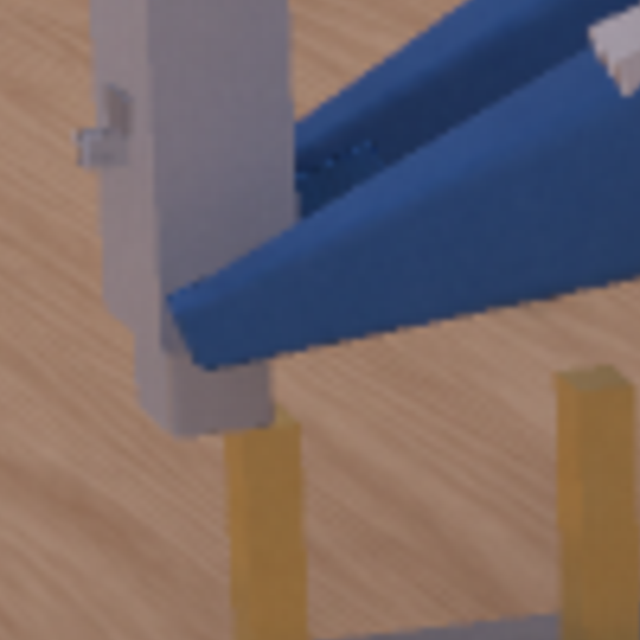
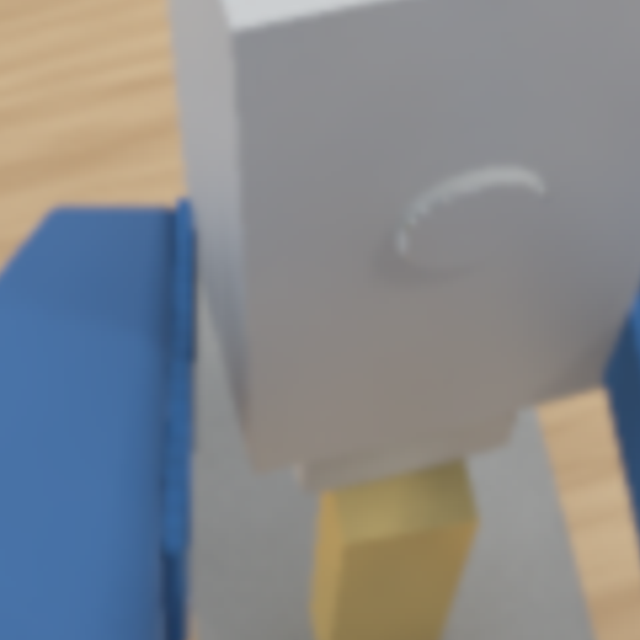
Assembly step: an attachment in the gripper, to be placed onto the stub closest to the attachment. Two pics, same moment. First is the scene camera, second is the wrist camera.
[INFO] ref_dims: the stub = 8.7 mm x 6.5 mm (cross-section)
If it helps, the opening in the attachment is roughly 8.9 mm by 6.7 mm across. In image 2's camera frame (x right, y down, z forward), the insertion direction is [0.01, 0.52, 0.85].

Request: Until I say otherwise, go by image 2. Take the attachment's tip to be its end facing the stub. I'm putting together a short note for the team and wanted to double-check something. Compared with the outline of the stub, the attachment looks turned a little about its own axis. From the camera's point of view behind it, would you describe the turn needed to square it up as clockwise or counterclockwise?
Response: Clockwise
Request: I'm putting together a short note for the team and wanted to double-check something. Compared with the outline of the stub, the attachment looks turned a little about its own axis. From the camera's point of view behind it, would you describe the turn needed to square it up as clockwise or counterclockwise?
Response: Clockwise
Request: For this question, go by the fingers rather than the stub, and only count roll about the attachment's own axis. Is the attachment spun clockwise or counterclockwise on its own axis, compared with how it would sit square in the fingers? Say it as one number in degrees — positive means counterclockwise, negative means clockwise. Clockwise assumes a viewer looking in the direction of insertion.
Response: 13.8
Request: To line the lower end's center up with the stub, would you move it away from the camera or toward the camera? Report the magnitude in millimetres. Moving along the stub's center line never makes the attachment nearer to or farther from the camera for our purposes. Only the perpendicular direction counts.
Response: Toward, 6 mm
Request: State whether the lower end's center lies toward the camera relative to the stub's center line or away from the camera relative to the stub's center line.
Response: Away
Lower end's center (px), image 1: [205, 416]
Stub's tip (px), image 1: [261, 415]
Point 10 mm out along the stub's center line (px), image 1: [257, 327]
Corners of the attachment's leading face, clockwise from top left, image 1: [135, 406], [235, 392], [276, 426], [173, 441]
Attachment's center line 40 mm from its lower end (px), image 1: [190, 58]
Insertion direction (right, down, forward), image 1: [0.06, 0.95, 0.31]
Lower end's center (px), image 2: [384, 392]
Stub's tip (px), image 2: [401, 484]
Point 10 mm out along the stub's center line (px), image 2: [414, 419]
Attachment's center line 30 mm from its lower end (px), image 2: [413, 133]
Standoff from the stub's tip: 1 mm
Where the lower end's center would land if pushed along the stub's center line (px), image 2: [383, 395]
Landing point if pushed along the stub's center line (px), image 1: [205, 421]
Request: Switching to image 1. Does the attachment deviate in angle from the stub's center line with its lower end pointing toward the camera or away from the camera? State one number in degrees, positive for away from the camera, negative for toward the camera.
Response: 0.9
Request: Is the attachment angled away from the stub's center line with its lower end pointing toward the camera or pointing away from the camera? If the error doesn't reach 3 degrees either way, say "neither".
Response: neither
